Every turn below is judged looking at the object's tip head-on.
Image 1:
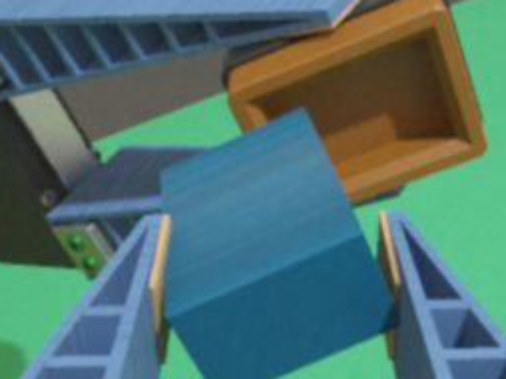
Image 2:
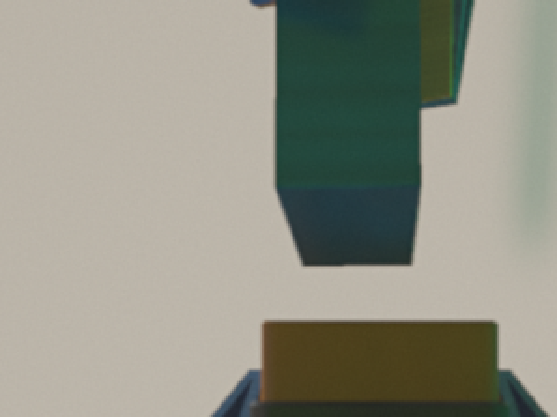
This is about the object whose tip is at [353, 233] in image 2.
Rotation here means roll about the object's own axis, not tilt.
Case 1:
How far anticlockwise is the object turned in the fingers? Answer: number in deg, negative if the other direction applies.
-22
